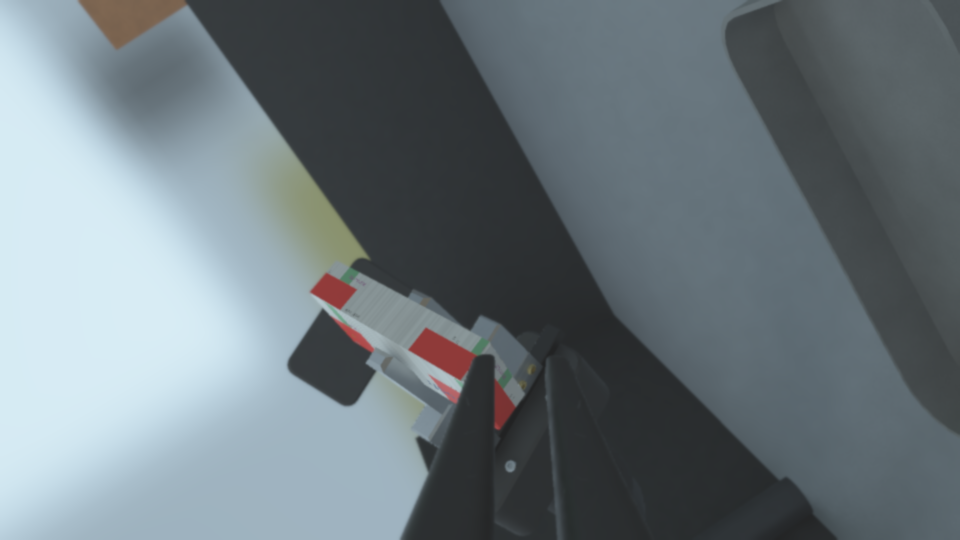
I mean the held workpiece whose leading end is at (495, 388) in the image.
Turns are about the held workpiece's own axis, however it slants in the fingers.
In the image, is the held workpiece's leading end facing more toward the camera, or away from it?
Toward
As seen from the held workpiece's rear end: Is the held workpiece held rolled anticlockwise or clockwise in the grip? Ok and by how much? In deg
Anticlockwise, 8°
